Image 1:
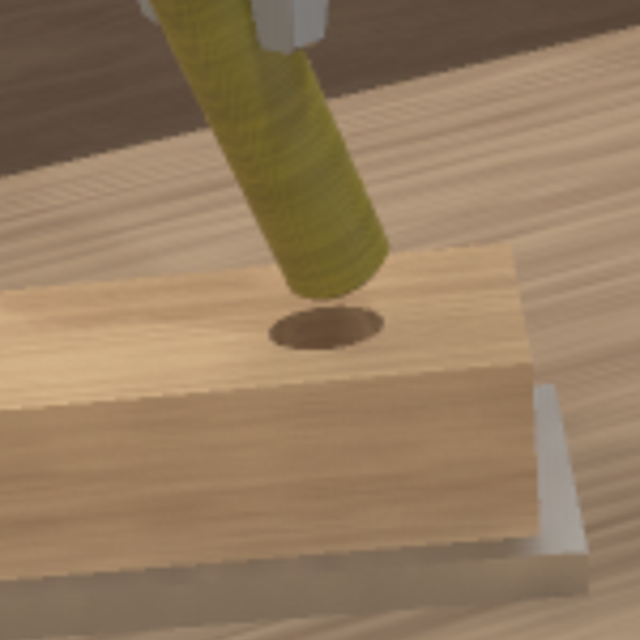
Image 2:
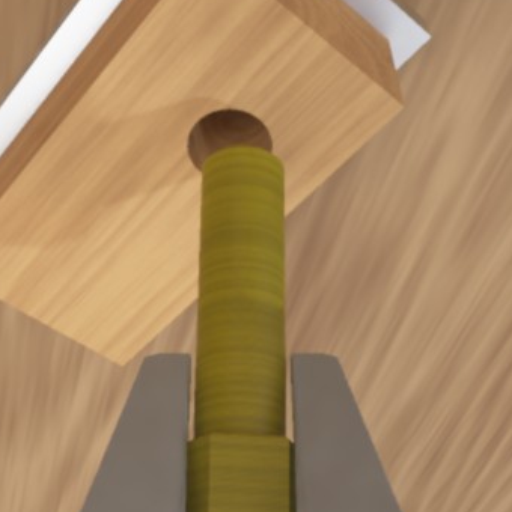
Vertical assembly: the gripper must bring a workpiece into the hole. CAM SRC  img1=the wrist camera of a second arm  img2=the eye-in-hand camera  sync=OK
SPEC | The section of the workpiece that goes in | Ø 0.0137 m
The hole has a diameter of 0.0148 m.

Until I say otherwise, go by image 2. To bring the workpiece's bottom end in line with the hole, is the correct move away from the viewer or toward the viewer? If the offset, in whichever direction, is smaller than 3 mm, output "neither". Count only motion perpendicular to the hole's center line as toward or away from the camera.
neither
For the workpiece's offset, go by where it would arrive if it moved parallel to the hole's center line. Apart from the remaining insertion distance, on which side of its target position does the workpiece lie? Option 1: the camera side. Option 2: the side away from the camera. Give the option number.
1
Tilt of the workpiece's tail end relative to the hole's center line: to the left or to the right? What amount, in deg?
1 degree left
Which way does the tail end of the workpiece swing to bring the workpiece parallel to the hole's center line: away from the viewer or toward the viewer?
Toward
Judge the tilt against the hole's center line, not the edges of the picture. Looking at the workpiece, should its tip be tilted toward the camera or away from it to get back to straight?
away
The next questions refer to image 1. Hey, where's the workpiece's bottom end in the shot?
(341, 271)
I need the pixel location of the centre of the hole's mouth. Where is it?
(326, 327)
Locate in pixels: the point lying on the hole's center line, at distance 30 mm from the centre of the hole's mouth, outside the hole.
(305, 95)
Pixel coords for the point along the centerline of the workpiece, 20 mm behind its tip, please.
(281, 142)
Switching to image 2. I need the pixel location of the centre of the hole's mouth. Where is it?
(229, 146)
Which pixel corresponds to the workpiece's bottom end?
(243, 164)
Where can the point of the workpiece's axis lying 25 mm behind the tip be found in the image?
(241, 299)
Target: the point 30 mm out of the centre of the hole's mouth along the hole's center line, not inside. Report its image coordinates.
(228, 257)
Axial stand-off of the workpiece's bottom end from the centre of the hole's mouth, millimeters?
8 mm
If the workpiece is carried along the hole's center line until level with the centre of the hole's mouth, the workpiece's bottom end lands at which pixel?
(243, 139)
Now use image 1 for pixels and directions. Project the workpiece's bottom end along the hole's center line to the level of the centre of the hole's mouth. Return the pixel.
(346, 328)
